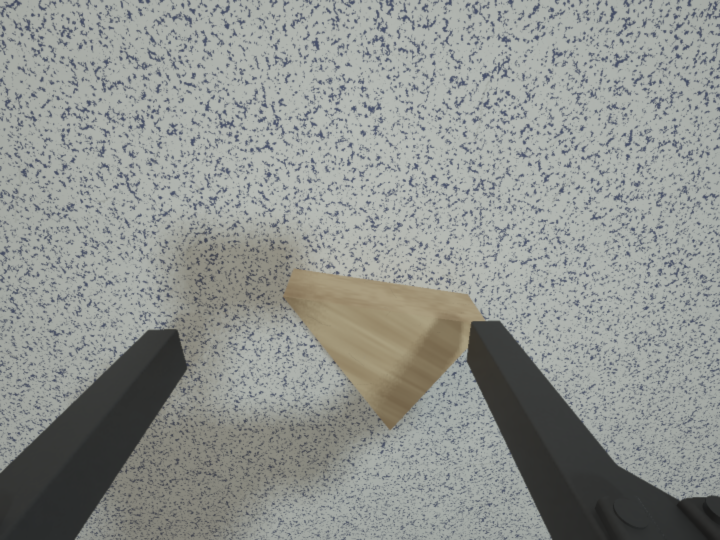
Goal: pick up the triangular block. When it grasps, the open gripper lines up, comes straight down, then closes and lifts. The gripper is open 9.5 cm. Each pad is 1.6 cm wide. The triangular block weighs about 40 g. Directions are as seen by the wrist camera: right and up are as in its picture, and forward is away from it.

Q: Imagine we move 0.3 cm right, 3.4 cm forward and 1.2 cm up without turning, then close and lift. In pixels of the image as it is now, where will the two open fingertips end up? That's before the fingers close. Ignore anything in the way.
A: [229, 304] and [451, 299]

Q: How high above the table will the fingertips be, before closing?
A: 1.1 cm

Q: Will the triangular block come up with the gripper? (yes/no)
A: no

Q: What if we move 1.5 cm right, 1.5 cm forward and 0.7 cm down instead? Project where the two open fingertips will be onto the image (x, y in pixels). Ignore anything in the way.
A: [244, 358] and [497, 351]

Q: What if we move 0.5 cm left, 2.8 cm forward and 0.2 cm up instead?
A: [205, 329] and [436, 323]
